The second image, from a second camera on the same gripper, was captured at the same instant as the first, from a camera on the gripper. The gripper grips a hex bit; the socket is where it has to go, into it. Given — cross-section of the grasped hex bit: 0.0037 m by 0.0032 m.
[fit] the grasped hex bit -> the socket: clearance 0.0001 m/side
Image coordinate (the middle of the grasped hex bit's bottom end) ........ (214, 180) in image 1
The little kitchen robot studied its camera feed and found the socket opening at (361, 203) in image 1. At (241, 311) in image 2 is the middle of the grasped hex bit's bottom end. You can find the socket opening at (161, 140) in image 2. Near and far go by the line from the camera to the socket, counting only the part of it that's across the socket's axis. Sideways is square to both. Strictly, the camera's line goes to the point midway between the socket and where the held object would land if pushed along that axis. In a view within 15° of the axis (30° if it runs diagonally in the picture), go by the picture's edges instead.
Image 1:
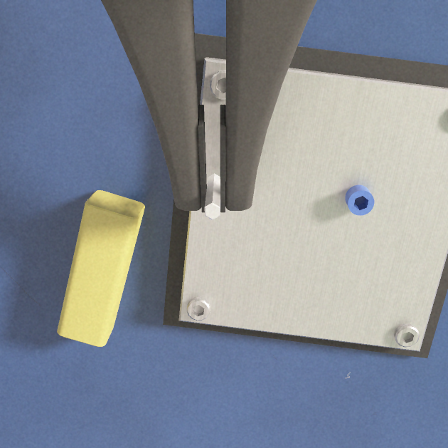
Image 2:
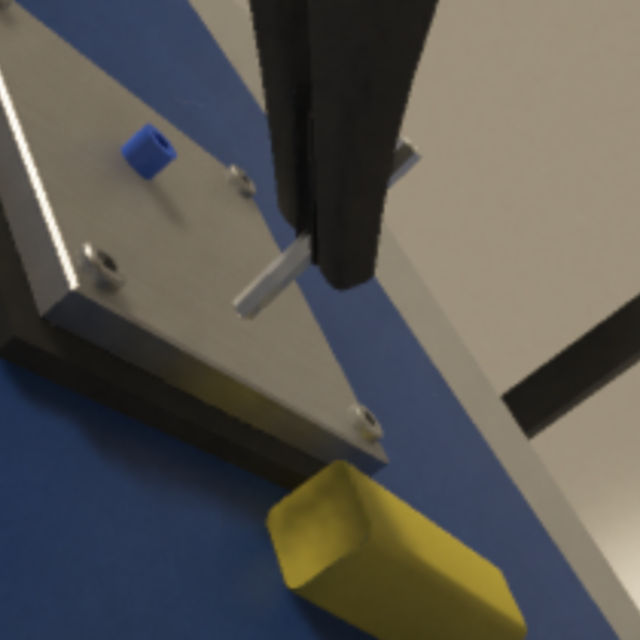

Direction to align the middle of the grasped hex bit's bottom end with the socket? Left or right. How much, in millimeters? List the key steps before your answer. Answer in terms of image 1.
Tip at (214, 180), socket at (361, 203)
Gap along the axis ≈ 0.3 mm
Pushed straight in, it lands at (214, 180)
Its miss has a component of 140.5 px left
Scale that way ≈ 3.92 px/mm
Offset = 140.5 / 3.92 = 35.8 mm
=> right, 35.8 mm

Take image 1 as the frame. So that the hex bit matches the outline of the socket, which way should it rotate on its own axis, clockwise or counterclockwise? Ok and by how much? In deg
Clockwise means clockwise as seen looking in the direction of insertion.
clockwise, 7°

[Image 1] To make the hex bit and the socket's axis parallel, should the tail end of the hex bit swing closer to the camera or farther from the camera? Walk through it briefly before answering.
If it were straight, the hex bit would be seen about 15° from end-on
It's seen about 12° from end-on
Its tail end leans 15 - 12 = 3° closer to the camera, so its tip points farther from the camera
=> farther

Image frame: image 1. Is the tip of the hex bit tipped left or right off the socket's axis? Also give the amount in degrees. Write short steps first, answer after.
Tip at (214, 180)
30 mm back along its center line: (212, 209)
If it were straight, that would be at (205, 216)
The difference has a component of 8.6 px right
At about 4.72 px/mm, that's 8.6 / 4.72 = 1.8 mm
Its tail end leans asin(1.8 / 30) = 3° that way, so its tip points left
=> left, 3°

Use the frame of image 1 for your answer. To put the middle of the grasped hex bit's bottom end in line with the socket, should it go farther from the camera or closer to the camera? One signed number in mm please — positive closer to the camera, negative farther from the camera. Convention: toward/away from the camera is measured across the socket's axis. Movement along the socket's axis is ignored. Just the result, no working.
-13.2

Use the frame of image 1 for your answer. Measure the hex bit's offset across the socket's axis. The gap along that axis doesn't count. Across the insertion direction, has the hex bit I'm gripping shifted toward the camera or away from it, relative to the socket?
It has shifted toward the camera.

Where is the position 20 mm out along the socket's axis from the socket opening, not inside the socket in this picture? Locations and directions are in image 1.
(375, 228)

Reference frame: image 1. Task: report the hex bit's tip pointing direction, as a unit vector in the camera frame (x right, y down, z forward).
[0.00, -0.35, 0.94]

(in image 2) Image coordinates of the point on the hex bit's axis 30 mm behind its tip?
(402, 156)

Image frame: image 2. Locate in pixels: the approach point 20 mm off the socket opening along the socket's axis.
(258, 53)

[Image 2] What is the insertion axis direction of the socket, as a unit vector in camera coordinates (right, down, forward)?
[-0.76, 0.59, 0.28]

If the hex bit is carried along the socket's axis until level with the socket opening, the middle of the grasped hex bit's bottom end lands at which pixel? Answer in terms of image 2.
(239, 312)

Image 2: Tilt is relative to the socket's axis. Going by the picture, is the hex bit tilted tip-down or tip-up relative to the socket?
tip-down

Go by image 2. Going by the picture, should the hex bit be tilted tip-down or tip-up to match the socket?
tip-up

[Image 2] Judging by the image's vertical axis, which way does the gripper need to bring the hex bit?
Up
